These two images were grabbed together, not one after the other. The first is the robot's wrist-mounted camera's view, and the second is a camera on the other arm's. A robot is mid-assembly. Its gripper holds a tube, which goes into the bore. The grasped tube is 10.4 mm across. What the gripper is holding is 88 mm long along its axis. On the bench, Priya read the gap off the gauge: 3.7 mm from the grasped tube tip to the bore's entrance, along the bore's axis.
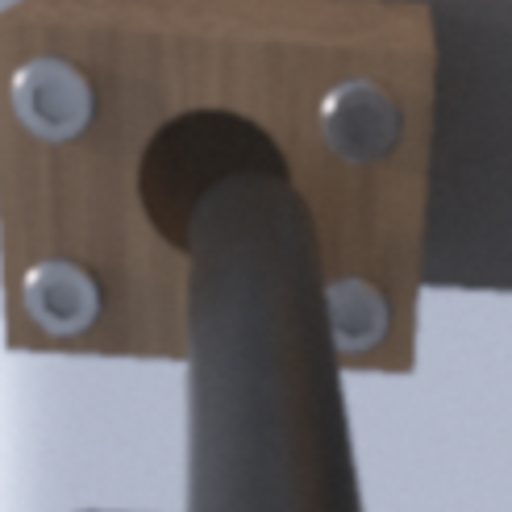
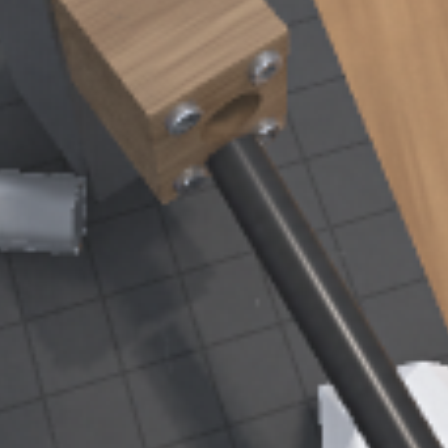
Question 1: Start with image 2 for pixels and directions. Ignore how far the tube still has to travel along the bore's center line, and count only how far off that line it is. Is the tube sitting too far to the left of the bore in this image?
Yes
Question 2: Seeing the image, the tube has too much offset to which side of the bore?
The left
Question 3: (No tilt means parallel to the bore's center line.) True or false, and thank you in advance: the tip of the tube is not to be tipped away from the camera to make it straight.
False
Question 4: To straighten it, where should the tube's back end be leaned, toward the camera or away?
It should be leaned toward the camera.
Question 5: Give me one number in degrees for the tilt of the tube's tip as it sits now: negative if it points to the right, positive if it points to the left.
-7°
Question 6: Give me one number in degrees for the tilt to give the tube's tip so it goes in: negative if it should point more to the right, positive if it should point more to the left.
+7°
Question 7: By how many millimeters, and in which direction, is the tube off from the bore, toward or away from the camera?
3 mm away from the camera
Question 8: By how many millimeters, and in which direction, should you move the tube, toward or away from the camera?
3 mm toward the camera
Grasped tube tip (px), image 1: [253, 234]
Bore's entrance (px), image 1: [215, 186]
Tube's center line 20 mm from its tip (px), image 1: [261, 337]
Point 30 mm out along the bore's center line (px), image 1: [167, 292]
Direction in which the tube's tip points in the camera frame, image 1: [-0.15, -0.55, 0.82]
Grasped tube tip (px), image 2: [230, 150]
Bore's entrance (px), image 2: [231, 117]
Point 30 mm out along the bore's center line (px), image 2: [337, 251]
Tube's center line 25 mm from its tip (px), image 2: [303, 275]
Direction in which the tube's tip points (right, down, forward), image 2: [-0.48, -0.81, 0.34]
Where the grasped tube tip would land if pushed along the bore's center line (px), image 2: [218, 135]
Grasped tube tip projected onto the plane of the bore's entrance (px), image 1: [257, 223]
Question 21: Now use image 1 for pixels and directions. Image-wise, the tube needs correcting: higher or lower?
Higher
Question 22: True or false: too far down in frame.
True
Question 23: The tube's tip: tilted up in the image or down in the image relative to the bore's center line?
Up
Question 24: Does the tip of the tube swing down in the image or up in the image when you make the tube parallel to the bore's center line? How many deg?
6° down
